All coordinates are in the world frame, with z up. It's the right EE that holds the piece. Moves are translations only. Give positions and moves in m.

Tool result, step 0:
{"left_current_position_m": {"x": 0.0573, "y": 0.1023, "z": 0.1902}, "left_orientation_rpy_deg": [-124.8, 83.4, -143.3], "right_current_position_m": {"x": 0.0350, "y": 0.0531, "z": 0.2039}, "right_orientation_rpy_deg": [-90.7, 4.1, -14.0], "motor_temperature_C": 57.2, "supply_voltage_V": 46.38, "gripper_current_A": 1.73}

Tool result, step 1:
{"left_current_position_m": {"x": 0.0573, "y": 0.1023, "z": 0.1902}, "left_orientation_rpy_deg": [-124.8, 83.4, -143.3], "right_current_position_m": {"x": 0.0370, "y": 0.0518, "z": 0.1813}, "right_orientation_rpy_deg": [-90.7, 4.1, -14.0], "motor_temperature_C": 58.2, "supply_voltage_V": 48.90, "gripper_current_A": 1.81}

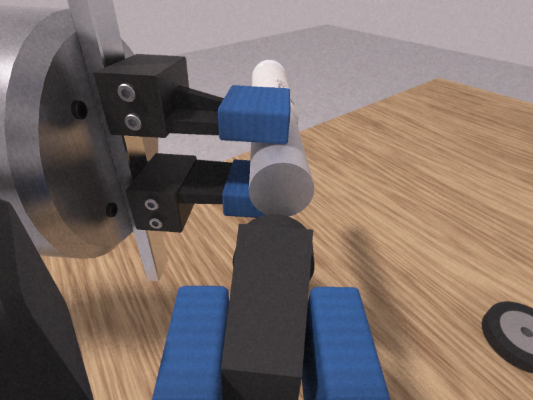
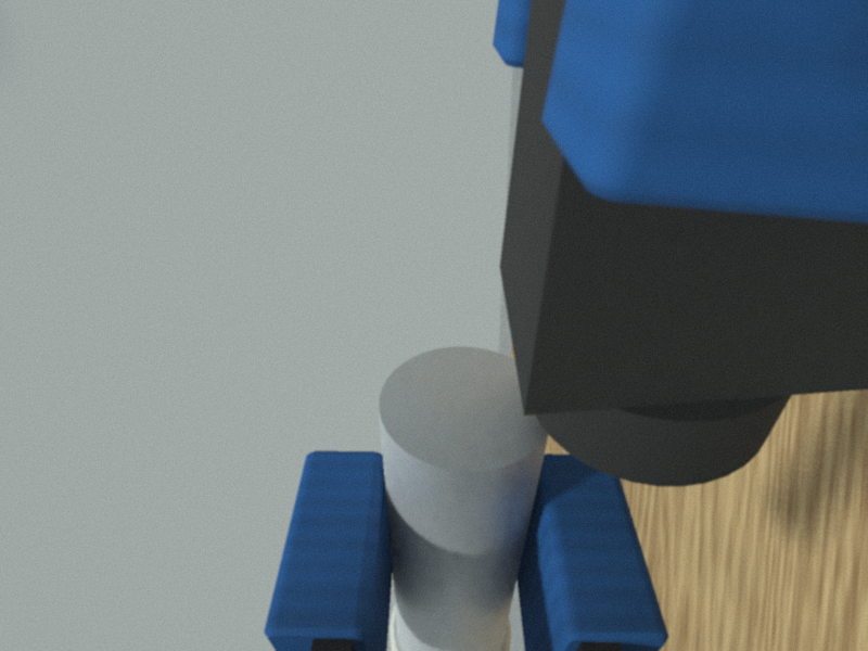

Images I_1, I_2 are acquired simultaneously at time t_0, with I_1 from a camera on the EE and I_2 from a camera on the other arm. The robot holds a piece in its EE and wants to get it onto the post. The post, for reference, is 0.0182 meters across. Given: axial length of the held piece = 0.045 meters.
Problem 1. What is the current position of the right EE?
{"x": 0.0370, "y": 0.0518, "z": 0.1813}
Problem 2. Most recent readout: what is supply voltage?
48.90 V
